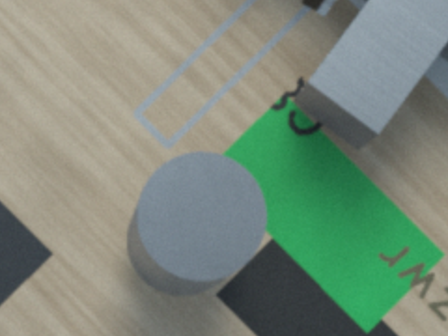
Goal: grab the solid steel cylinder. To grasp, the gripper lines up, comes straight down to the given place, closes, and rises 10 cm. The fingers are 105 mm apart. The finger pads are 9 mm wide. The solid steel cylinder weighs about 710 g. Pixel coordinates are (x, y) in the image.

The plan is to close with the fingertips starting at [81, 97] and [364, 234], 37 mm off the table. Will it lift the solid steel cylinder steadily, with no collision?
No.
